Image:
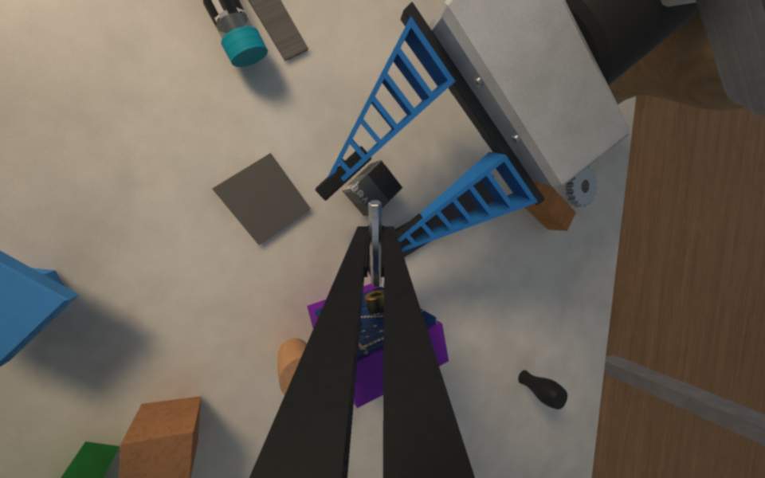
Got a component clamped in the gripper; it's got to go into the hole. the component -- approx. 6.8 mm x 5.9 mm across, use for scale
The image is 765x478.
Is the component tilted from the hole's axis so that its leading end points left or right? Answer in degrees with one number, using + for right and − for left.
-8

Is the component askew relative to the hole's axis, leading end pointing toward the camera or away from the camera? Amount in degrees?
23 deg away

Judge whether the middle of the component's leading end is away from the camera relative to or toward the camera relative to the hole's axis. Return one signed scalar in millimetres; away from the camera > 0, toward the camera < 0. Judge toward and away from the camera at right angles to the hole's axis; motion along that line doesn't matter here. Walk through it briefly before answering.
Leading end at (376, 283), hole at (375, 294)
Gap along the axis ≈ 4.1 mm
Pushed straight in, it lands at (377, 290)
Its miss has a component of 3.6 px away from the camera
Scale that way ≈ 0.59 px/mm
Offset = 3.6 / 0.59 = 6.1 mm
=> +6.1
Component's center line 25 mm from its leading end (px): (375, 249)
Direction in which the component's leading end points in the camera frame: [0.00, 0.84, 0.55]
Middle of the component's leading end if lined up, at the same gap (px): (374, 287)
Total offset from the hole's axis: 6.4 mm
